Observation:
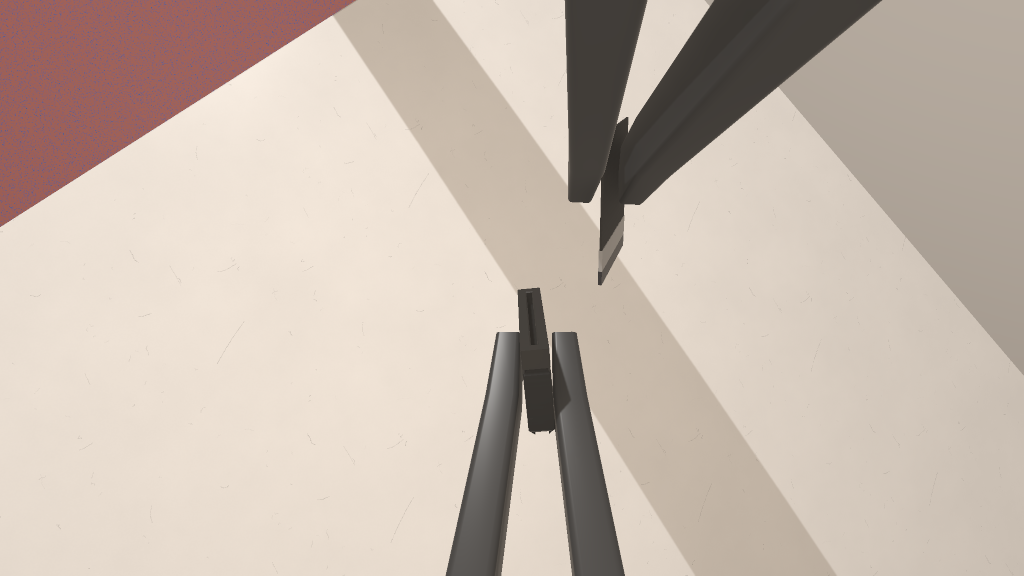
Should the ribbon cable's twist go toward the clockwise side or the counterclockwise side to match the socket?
counterclockwise
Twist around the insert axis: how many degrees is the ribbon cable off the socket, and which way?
23°, clockwise
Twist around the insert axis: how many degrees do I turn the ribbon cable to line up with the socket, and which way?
23°, counterclockwise
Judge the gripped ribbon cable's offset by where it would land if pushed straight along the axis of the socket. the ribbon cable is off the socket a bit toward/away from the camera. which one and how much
away, 23.9 mm
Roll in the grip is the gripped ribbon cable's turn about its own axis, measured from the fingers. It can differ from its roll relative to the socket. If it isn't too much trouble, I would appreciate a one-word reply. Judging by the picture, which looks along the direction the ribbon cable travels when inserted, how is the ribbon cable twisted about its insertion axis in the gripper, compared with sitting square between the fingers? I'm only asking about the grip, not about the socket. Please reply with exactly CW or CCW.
CW
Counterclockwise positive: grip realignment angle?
+23°
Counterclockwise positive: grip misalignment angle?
-23°
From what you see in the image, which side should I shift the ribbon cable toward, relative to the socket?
The left
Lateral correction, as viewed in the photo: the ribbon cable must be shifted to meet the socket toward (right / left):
Left
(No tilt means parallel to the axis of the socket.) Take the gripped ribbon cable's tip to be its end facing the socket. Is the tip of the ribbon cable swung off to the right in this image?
No.
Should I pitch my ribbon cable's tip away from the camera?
No.
